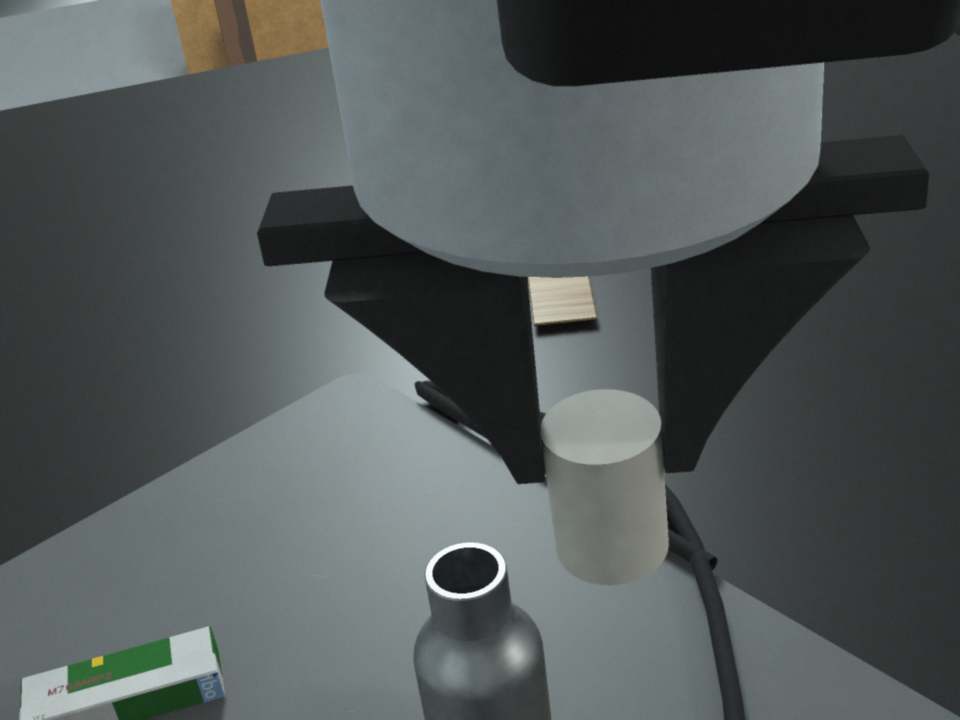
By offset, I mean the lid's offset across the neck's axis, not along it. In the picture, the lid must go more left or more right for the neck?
More left
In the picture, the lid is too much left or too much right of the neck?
Too much right
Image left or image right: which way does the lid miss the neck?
Image right
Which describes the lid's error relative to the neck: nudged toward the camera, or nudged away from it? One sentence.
It's nudged toward the camera.
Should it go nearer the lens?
No
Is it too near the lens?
Yes
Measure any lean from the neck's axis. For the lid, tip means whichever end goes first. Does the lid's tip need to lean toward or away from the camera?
It needs to lean toward the camera.
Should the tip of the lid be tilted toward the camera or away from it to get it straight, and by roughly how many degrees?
Toward the camera, 1.5°
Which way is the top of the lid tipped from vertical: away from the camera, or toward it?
toward
